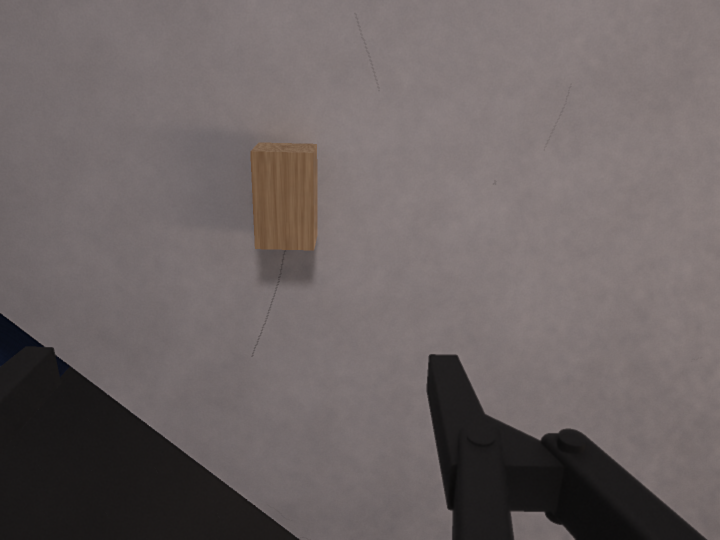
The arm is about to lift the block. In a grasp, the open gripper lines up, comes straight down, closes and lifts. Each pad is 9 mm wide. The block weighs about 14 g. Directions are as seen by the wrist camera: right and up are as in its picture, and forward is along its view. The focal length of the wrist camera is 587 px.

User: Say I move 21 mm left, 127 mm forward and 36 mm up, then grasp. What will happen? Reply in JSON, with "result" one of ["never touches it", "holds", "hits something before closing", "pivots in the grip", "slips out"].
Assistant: {"result": "holds"}

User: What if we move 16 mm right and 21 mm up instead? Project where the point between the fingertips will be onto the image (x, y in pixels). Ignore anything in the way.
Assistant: (314, 273)
